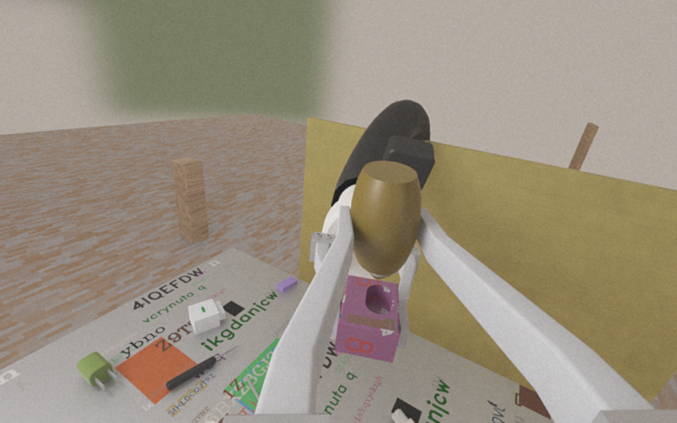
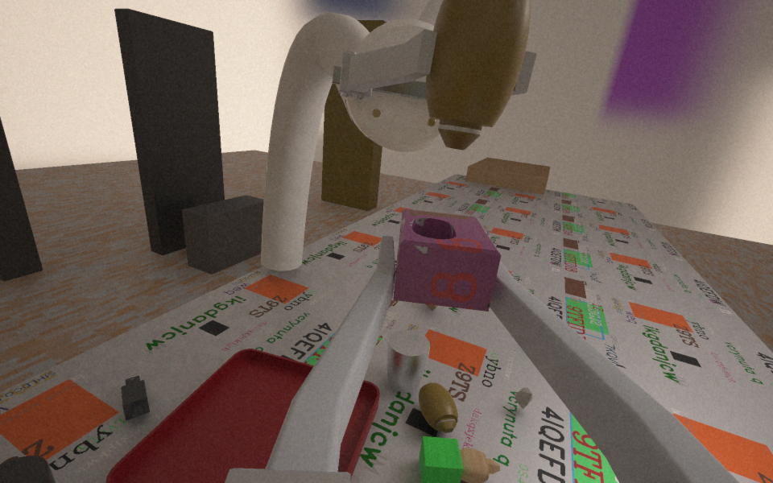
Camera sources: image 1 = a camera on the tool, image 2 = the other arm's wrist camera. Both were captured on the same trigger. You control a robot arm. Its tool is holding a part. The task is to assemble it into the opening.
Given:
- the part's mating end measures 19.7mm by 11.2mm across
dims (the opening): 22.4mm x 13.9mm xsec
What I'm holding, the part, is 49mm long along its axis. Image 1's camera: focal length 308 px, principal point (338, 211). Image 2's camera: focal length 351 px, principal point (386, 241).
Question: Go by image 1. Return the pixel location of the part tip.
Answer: (377, 272)

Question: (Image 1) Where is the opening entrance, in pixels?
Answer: (379, 298)

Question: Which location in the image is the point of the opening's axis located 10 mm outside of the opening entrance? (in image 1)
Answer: (382, 283)

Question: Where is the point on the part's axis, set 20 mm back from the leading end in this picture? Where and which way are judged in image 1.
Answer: (381, 235)

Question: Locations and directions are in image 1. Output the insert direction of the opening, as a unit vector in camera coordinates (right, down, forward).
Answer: [-0.10, 0.89, 0.44]

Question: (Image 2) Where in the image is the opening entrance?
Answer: (433, 227)

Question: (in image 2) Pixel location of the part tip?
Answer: (454, 148)

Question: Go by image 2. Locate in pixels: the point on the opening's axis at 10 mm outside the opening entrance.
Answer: (438, 198)

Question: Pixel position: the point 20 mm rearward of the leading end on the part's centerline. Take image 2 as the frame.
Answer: (468, 84)

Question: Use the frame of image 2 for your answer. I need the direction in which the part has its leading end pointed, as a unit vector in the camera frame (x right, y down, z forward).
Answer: [-0.15, 0.94, 0.31]

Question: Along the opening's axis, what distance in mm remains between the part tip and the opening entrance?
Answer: 25 mm

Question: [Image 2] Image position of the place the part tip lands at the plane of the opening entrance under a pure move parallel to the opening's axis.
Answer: (443, 218)

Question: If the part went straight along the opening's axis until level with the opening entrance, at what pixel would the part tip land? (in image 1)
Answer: (369, 313)

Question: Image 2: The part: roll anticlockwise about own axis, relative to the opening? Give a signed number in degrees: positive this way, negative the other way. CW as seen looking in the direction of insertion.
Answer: 11

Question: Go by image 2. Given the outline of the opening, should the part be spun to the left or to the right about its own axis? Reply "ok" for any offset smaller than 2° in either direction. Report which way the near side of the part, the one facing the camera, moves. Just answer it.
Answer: Left

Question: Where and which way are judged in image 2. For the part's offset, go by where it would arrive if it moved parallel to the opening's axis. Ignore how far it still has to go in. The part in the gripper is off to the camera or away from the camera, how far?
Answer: Away from the camera, 13 mm.

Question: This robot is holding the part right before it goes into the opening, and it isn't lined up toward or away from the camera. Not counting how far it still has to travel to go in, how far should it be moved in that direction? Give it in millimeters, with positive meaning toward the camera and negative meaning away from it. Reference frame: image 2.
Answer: +13 mm

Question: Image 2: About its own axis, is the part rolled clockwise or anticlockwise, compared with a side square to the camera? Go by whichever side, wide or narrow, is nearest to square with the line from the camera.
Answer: Anticlockwise

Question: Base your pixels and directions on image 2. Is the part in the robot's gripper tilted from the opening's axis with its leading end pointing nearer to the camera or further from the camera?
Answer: Nearer

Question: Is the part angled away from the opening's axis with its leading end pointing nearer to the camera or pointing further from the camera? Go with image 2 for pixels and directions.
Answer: Nearer

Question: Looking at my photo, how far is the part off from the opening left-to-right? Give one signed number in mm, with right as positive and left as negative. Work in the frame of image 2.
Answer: +3 mm

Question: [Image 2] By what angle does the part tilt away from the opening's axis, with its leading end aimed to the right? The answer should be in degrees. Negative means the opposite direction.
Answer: -3

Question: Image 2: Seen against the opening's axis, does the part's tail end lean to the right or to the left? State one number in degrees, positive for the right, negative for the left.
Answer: 3

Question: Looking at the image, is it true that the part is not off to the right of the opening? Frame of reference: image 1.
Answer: Yes

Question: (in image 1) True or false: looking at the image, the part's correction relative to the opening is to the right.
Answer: True
